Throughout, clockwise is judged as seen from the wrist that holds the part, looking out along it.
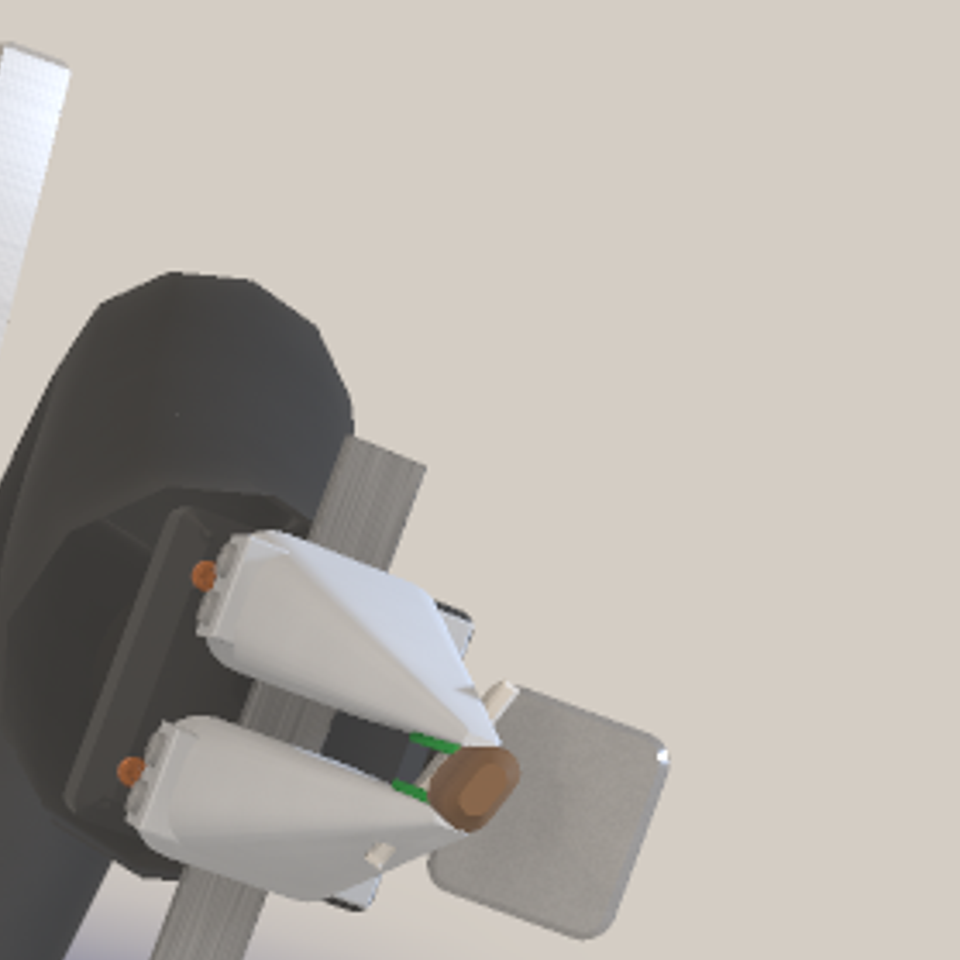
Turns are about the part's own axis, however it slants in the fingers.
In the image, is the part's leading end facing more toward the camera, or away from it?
toward
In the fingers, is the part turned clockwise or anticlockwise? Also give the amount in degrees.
18° anticlockwise
